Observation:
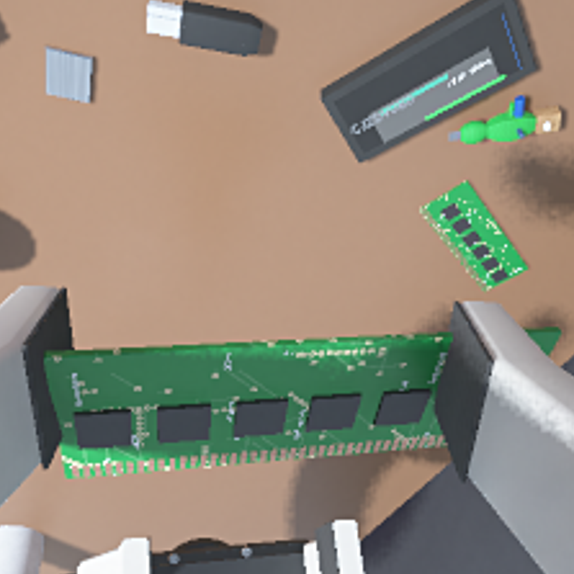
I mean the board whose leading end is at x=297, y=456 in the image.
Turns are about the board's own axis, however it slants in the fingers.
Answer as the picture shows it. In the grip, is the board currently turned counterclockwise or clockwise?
counterclockwise
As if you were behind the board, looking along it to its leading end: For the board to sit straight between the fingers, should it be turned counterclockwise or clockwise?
clockwise
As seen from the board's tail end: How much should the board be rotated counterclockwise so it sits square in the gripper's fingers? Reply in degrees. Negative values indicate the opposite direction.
-11
